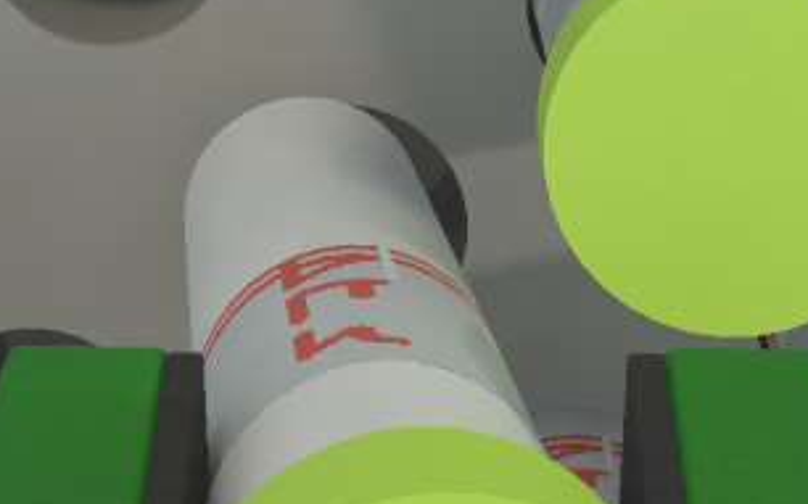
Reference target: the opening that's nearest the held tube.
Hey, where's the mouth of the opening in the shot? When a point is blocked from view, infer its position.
(340, 228)
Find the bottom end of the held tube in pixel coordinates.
(303, 210)
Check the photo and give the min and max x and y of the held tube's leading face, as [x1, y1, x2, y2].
[196, 106, 408, 313]
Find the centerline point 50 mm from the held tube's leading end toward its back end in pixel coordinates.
(354, 416)
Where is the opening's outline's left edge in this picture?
(215, 208)
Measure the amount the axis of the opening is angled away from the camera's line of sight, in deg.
16°
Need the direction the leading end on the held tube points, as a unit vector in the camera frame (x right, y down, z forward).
[-0.11, -0.11, 0.99]
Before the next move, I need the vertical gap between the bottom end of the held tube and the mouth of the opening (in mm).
1.2 mm
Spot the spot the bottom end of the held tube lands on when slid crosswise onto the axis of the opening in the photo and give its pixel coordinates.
(340, 232)
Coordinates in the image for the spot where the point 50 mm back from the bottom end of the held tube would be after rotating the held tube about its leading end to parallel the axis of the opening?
(262, 420)
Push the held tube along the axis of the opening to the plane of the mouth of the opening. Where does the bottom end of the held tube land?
(303, 206)
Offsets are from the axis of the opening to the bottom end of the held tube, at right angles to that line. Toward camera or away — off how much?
1.3 mm toward the camera.
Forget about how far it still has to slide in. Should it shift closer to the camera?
No
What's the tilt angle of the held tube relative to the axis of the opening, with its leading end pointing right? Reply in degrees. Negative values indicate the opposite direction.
-7
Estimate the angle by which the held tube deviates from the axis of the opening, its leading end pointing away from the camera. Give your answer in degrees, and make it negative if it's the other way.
1
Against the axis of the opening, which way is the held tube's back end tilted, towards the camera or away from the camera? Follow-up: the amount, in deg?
Towards, 1°
